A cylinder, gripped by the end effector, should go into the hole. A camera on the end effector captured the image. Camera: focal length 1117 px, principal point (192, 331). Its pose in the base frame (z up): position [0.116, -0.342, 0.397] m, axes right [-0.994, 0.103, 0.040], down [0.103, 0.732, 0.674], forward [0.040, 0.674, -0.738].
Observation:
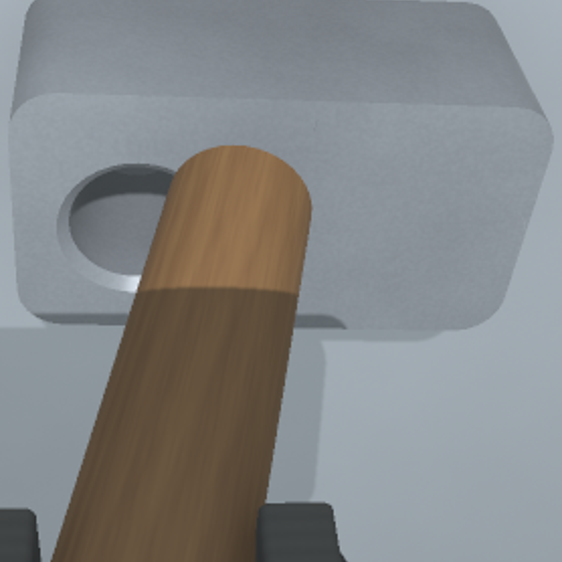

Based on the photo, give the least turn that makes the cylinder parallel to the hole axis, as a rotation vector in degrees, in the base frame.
[0, -12, 0]
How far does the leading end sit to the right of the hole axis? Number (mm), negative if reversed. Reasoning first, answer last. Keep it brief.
Leading end at (241, 198), hole at (137, 230)
Gap along the axis ≈ 7.3 mm
Pushed straight in, it lands at (238, 171)
Its miss has a component of 104.4 px to the right
Scale that way ≈ 6.05 px/mm
Offset = 104.4 / 6.05 = 17.3 mm
Answer: 17.3
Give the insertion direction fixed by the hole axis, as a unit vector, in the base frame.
[0.00, 0.00, -1.00]
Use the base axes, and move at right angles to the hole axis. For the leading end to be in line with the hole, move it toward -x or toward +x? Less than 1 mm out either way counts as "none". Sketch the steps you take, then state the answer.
Move to the right ≈ -17.3 mm, along [-1.00, 0.06, 0.00]
Move away from the viewer ≈ 10.6 mm, along [0.06, 1.00, 0.00]
x: -17.3 × -1.0 + 10.6 × 0.06 = 17.9 mm
Answer: +x
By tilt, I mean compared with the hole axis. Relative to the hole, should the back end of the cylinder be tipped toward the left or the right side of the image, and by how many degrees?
Toward the right side, 12 degrees
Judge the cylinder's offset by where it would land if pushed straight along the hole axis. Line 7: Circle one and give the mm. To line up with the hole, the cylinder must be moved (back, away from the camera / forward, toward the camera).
Back, away from the camera, 10.6 mm
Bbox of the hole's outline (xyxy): [68, 174, 205, 283]
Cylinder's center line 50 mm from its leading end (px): (184, 436)
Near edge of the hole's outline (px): (131, 173)
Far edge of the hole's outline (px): (142, 283)
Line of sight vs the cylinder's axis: 38 degrees
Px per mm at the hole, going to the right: 5.9
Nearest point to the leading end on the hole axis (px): (137, 257)
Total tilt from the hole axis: 12 degrees
